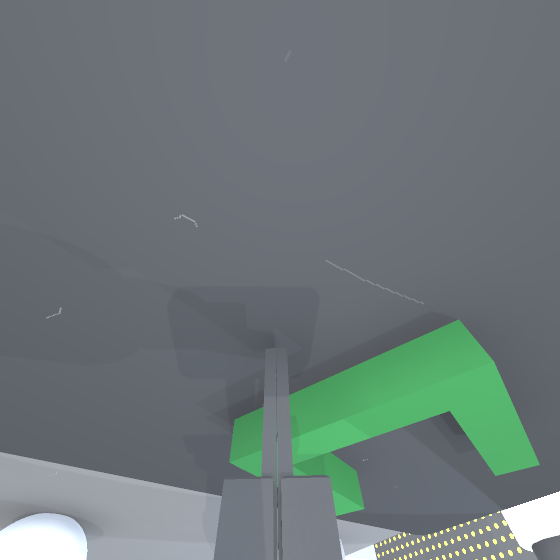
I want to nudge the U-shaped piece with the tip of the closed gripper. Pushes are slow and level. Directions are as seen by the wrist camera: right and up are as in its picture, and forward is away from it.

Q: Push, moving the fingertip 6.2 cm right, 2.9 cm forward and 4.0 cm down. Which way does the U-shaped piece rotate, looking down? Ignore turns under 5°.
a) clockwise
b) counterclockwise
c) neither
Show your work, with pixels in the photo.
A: The push goes from (276, 358) to (380, 412).
In the photo, it goes mostly right.
The center of mass is at (372, 433). Projected to the push's height, it's at (370, 423).
The push's line passes above the center of mass.
Pushing right, above the center of mass, turns it clockwise.
Answer: a

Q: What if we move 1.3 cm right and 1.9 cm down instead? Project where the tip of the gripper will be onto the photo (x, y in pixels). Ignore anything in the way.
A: (301, 397)
